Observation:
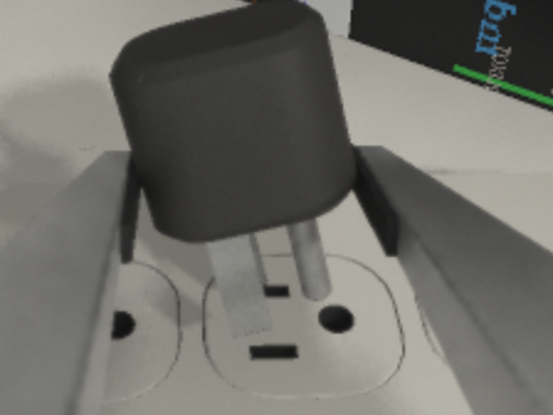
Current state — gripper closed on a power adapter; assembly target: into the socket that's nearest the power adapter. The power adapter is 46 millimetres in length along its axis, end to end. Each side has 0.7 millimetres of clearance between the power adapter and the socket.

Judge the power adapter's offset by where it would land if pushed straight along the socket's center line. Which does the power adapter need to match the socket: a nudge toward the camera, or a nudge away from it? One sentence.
It needs a nudge away from the camera.

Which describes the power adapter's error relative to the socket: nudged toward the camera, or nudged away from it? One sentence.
It's nudged toward the camera.

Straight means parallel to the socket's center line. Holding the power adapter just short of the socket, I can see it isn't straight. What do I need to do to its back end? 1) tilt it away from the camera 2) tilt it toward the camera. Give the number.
2

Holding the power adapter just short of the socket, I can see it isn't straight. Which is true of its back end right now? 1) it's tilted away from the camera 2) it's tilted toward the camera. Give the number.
1

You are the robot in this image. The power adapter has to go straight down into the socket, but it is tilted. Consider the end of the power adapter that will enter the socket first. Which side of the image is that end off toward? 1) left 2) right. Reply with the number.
2

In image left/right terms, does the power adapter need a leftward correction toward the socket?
No

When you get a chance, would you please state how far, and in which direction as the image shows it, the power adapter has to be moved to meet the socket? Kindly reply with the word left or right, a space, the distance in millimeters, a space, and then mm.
right 3.3 mm

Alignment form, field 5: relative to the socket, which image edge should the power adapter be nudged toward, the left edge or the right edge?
Right edge
